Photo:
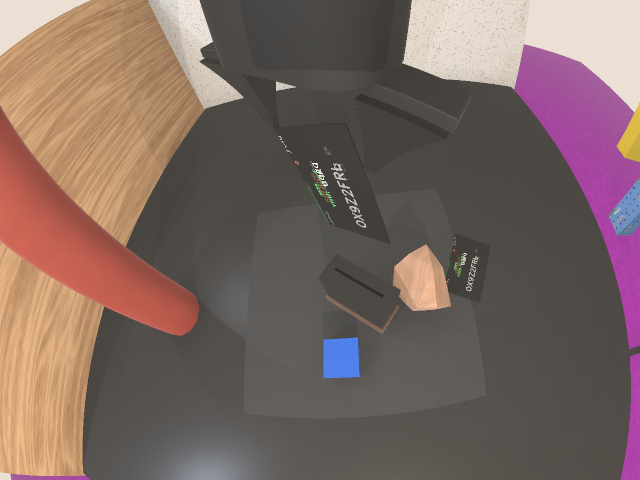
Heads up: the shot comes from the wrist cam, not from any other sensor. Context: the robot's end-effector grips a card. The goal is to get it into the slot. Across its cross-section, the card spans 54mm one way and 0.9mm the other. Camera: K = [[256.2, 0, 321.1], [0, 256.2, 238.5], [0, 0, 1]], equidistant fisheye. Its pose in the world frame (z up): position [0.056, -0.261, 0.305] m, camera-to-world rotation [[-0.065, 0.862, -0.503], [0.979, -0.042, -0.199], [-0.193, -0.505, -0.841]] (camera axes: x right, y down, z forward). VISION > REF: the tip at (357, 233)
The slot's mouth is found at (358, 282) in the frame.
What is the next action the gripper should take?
Swing the card's tail end 12 deg right and 12 deg to the near side, pivoting on its tip. Move the card 5.6 mm left and 5.7 mm to the near side. Then slide it straight in.
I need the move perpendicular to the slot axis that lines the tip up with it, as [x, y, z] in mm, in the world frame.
[6.4, -4.8, 0.0]
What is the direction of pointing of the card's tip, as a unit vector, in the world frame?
[0.17, 0.23, -0.96]
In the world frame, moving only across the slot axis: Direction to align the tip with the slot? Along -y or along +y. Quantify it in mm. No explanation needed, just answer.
-y, 4.8 mm
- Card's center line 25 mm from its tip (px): (345, 208)
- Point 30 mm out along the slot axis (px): (356, 269)
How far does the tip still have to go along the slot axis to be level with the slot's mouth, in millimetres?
Can't tell exactly from this far: roughly 72 to 98 mm. A closer look would settle it.
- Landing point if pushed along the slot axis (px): (363, 275)
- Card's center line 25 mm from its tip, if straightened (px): (354, 212)
